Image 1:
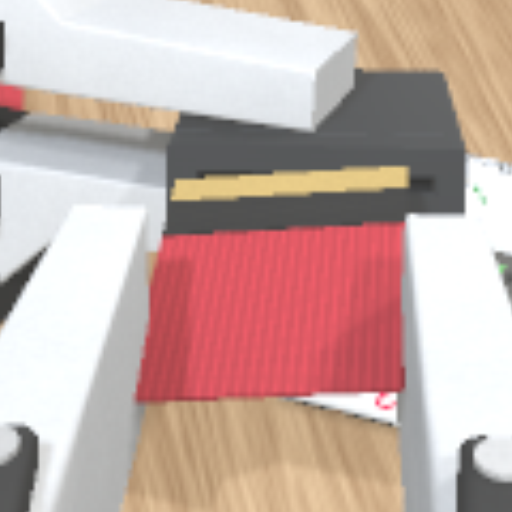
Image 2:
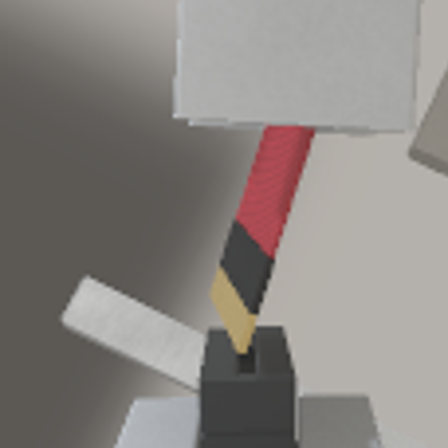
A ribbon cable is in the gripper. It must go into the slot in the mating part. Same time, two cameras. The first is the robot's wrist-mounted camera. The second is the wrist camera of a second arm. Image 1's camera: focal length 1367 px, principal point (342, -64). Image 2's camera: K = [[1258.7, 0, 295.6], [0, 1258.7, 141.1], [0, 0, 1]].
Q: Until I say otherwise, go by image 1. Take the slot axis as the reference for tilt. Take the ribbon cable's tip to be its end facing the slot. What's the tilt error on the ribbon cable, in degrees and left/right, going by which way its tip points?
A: 2° right
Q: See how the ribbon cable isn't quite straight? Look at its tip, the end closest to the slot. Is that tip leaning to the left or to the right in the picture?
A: Right
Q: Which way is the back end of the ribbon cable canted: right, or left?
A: It's canted left.
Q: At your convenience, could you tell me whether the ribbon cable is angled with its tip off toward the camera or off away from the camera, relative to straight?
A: Toward
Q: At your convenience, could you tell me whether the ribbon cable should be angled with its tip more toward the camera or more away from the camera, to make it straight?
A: Away
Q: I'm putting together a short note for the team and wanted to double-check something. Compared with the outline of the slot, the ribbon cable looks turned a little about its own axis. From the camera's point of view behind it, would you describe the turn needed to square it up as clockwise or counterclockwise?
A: Clockwise
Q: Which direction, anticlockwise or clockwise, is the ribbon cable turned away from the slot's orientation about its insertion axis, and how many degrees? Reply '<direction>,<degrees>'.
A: anticlockwise,8
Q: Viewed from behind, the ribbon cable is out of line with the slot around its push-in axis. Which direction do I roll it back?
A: Clockwise
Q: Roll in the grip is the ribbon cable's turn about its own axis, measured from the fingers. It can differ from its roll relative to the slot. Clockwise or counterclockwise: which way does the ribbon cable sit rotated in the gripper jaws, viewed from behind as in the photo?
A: Counterclockwise
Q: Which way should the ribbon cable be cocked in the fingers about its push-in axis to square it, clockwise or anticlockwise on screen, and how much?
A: clockwise, 8°
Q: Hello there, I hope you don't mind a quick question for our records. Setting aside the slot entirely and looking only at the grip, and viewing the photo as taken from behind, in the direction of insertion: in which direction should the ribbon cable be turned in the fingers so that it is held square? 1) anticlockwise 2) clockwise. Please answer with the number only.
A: 2
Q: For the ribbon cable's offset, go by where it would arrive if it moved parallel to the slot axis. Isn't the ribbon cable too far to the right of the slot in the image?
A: No
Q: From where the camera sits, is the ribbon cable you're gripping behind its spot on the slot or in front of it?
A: In front
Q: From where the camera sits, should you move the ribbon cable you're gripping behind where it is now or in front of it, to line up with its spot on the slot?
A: Behind
